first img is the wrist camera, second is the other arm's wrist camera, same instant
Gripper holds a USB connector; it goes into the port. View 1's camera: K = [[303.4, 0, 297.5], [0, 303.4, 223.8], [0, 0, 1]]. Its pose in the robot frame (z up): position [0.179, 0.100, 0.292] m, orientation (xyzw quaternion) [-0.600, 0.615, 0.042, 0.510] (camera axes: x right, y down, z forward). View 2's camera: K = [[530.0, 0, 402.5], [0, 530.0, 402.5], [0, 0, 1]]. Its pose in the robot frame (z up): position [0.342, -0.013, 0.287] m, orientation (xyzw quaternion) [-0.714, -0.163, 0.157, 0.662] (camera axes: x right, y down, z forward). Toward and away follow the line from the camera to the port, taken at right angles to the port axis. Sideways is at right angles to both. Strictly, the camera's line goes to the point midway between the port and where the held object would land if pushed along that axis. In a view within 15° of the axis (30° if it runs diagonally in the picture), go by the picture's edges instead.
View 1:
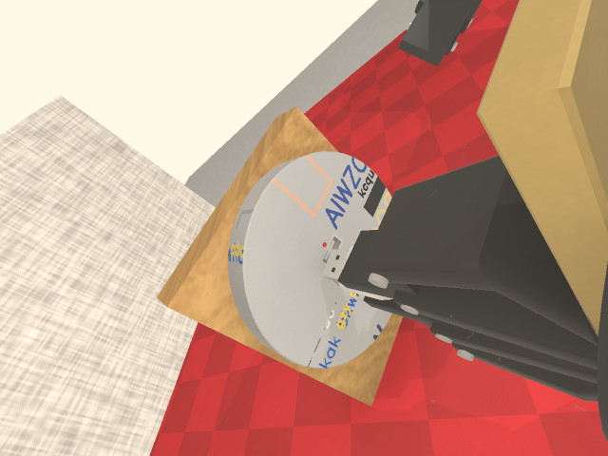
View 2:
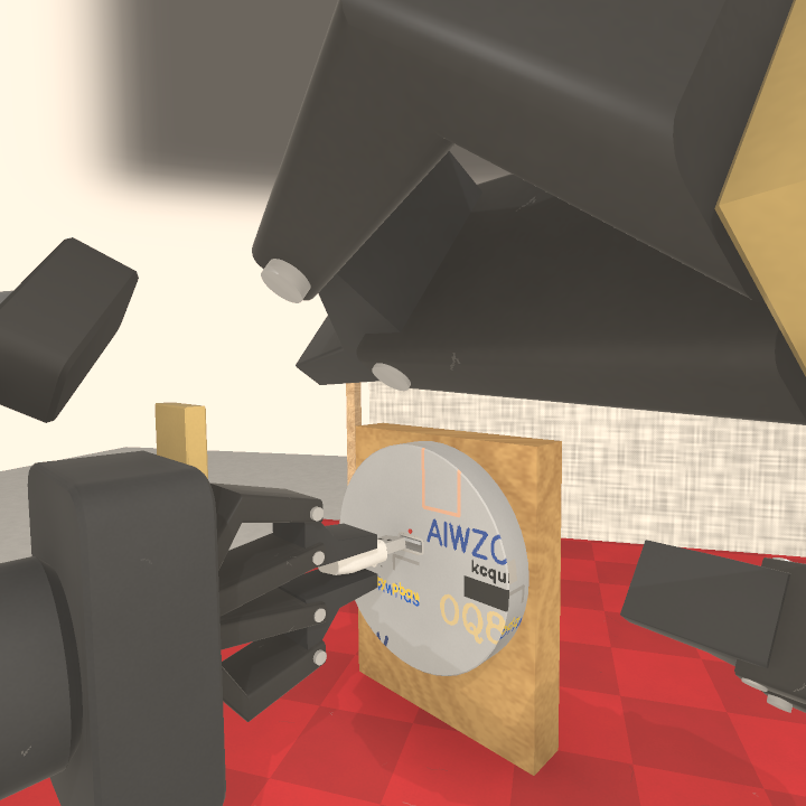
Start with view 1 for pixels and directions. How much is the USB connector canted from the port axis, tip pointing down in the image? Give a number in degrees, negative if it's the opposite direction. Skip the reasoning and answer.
-2

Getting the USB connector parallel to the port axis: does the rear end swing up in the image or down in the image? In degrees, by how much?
2 deg up

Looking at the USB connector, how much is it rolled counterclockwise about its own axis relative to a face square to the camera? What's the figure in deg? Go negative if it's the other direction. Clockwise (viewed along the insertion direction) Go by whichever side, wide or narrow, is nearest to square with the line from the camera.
-13

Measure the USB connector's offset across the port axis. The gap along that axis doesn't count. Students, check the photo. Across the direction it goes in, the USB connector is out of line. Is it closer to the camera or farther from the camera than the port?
Closer

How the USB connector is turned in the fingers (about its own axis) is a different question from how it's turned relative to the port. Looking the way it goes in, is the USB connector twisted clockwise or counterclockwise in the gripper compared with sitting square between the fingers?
It's twisted counterclockwise in the gripper.

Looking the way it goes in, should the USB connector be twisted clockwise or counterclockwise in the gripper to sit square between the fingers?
It should be twisted clockwise in the gripper.

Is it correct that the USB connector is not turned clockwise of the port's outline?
Yes

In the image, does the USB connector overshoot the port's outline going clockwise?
No.

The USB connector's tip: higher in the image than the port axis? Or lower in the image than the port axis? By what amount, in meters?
0.0055 m lower

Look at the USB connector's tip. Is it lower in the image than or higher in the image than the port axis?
Lower
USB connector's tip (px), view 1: (330, 263)
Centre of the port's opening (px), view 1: (332, 251)
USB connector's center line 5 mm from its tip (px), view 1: (338, 265)
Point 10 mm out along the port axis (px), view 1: (348, 252)
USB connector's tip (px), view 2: (395, 541)
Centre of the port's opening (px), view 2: (410, 543)
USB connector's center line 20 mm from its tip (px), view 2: (358, 554)
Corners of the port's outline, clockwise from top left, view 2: (399, 534), (421, 541), (421, 553), (399, 546)
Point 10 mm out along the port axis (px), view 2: (393, 549)
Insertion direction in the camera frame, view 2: [0.70, -0.06, 0.71]
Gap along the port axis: 0.0025 m
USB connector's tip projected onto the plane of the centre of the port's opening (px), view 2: (400, 539)
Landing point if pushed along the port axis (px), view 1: (326, 263)

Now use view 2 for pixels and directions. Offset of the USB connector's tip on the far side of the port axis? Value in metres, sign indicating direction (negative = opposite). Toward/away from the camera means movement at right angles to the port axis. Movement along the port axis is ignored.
0.0055

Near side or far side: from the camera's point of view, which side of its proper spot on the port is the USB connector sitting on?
Far side
